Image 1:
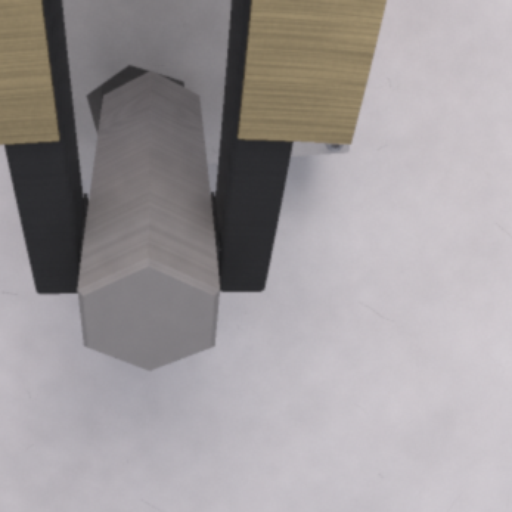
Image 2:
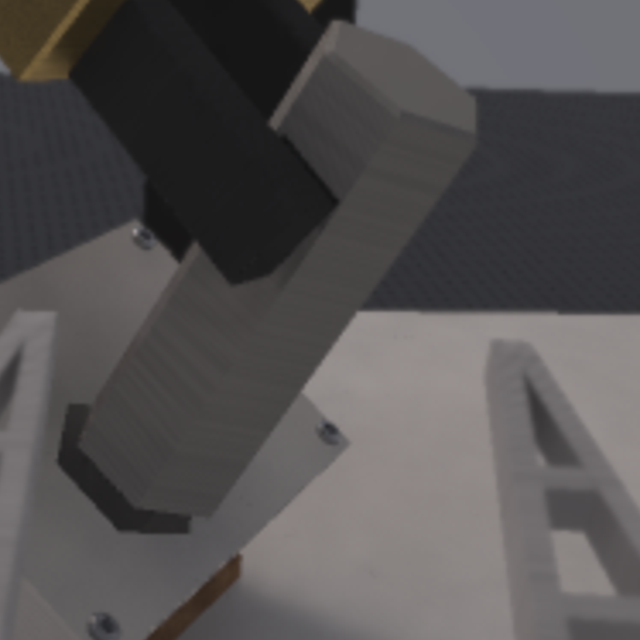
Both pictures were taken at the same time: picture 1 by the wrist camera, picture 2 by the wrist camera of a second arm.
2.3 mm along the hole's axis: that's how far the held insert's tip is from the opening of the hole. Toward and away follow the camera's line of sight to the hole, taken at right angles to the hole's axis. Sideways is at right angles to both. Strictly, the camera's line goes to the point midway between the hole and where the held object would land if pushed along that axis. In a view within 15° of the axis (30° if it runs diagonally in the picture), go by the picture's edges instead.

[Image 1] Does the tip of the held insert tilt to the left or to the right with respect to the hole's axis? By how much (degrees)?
right, 0.7 degrees
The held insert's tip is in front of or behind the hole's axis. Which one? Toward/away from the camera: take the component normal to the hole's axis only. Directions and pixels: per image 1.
behind
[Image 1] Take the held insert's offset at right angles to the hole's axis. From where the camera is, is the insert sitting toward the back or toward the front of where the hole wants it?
back
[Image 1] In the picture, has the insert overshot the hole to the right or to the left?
It has overshot to the right.
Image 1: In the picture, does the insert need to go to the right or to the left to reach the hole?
It needs to go to the left.
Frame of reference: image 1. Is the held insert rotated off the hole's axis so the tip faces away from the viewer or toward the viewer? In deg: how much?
away, 7.8 degrees
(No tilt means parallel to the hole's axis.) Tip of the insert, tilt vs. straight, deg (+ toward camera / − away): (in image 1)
-7.8°
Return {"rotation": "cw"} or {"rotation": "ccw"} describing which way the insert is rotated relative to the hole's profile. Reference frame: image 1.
{"rotation": "cw"}
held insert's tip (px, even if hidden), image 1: (151,116)
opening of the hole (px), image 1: (139,110)
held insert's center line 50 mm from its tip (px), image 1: (150,201)
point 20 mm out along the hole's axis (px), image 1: (139,146)
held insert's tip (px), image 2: (149,461)
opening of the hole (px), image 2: (128,468)
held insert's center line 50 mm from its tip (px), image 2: (271,277)
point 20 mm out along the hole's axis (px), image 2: (183,408)
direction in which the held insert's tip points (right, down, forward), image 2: [-0.46, 0.74, 0.49]
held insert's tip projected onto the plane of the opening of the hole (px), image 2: (143,467)
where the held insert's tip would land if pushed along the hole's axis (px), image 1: (151,112)
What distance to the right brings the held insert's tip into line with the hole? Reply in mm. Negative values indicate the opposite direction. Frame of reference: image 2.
-2.2
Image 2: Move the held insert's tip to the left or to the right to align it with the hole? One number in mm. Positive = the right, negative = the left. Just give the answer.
-2.2
